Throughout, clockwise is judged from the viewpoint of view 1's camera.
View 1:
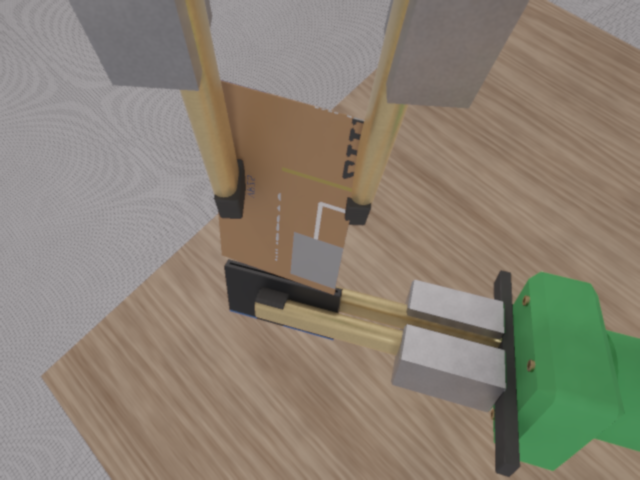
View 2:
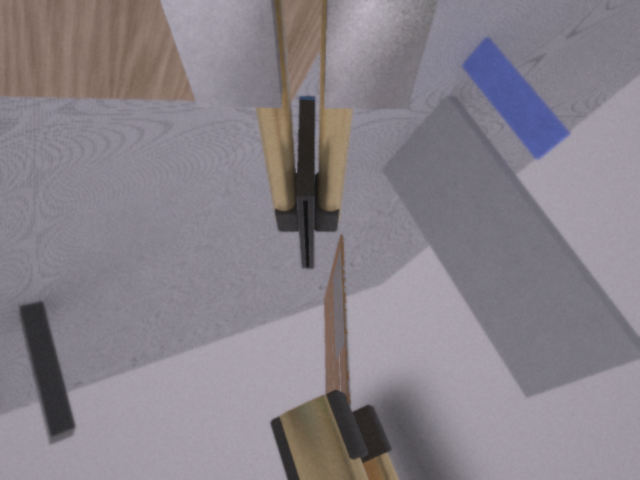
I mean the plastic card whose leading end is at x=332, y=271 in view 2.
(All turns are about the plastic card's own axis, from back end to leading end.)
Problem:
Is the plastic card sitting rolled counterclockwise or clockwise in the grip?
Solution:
Clockwise
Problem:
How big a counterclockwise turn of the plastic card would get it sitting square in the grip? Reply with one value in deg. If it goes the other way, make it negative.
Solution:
19
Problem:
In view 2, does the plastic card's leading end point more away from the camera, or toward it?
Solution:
Away
